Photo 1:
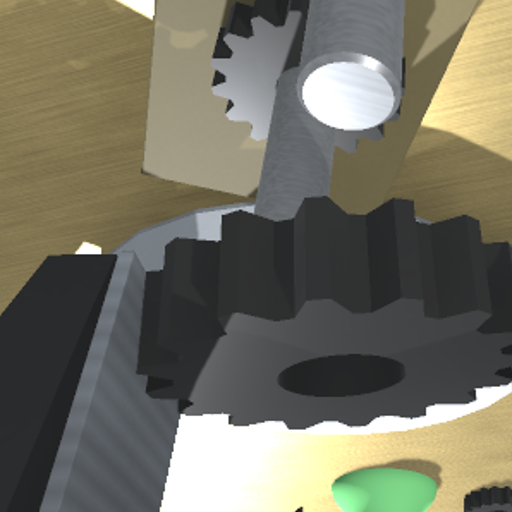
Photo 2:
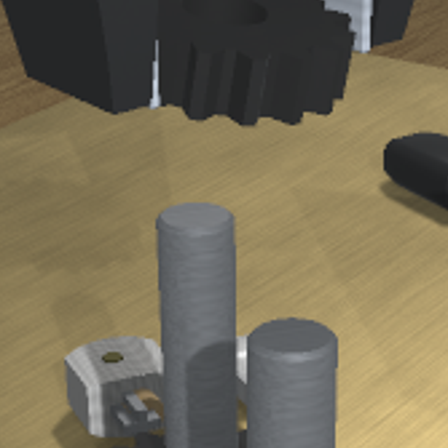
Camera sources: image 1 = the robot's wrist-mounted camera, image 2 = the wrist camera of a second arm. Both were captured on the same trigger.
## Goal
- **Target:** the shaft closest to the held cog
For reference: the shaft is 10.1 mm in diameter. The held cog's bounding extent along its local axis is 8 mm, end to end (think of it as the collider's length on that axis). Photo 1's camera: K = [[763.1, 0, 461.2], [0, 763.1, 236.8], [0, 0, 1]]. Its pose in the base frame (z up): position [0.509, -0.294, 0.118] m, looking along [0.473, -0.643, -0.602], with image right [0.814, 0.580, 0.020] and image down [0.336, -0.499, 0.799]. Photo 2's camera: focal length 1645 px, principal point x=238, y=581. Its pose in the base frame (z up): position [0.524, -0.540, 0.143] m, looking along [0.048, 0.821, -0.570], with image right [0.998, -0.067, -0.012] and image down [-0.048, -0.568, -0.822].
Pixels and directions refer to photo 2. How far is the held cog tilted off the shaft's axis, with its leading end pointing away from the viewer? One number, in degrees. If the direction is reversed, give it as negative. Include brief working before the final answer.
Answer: If it were straight, the held cog would be seen about 73° from end-on
It's seen about 69° from end-on
Its tail end leans 73 - 69 = 4° toward the viewer, so its leading end points away from the viewer
Answer: 4
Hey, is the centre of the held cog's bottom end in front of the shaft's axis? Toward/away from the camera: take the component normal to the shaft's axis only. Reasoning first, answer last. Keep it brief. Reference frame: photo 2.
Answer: Photo 2: leading end at x=214, y=71, shaft at x=195, y=215
Photo 1: leading end at x=339, y=291, shaft at x=348, y=97
Let g be the gap along the axis, d the offset away from photo 2's camera, and s the offset to the right in photo 2
s ≈ 2.8 mm
In photo 2 it looks 16.7 mm out along the axis: 0.93 g + 0.38 d = 16.7
In photo 1 it looks 16.5 mm out along the axis: 0.68 g - 0.65 d + 0.33 s = 16.5
Solving: g = 19.4 mm, d = -3.6 mm
Answer: yes
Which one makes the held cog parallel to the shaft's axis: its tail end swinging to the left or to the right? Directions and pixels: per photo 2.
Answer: left
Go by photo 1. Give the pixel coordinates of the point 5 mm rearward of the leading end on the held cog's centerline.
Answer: x=341, y=345
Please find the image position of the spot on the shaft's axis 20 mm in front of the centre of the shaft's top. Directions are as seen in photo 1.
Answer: x=331, y=267
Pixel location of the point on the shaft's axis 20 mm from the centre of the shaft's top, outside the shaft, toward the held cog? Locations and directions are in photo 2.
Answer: x=190, y=58
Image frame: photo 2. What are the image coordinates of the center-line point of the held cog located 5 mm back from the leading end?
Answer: x=220, y=30
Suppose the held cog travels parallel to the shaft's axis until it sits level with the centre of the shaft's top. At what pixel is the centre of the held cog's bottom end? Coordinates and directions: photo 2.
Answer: x=217, y=225
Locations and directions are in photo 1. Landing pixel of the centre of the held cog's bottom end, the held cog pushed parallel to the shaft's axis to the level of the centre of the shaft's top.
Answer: x=354, y=130
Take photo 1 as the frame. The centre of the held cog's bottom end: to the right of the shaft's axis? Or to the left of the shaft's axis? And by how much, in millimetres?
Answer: 0.9 mm right
